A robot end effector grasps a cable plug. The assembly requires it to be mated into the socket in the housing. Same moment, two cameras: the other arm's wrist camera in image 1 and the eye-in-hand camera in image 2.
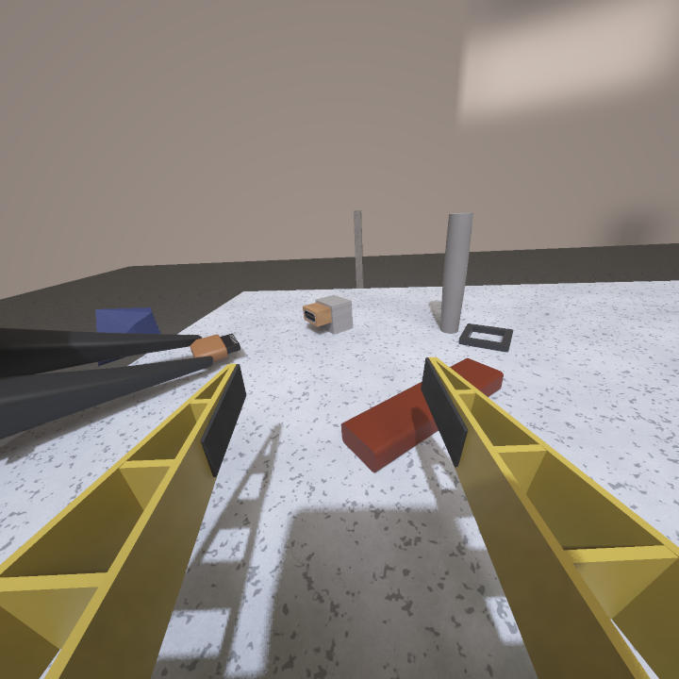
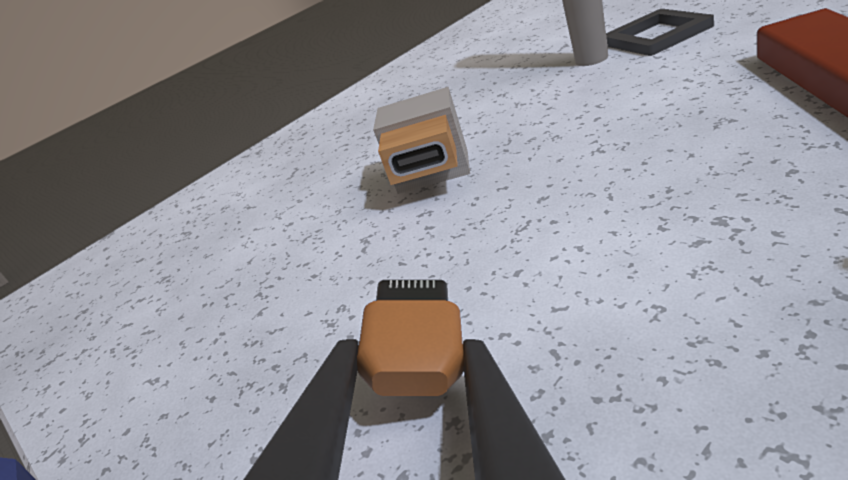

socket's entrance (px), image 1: [309, 316]
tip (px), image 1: [236, 341]
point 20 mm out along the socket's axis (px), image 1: [291, 321]
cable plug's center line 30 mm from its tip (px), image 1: [200, 351]
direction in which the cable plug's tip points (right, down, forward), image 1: [0.81, -0.28, 0.51]
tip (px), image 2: [412, 289]
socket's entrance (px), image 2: [418, 159]
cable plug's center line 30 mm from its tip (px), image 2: [410, 365]
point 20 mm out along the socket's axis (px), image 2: [417, 183]
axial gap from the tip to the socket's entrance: 0.0742 m
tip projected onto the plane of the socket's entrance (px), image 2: [417, 170]
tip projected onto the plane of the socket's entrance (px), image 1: [309, 320]
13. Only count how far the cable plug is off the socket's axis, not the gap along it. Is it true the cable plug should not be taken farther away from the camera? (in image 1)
Yes
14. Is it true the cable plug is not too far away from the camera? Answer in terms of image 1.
No
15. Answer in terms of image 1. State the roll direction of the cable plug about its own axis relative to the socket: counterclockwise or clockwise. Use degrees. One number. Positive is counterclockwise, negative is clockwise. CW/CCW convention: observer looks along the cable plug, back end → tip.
-18
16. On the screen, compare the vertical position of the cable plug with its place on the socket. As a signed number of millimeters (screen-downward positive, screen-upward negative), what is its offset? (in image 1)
+3.6 mm
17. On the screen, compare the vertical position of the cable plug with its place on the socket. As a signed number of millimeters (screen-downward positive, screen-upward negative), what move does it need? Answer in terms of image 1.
-3.6 mm
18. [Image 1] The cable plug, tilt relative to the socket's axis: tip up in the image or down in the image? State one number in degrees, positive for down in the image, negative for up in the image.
0
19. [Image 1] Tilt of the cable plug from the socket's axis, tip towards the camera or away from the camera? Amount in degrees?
away, 1°
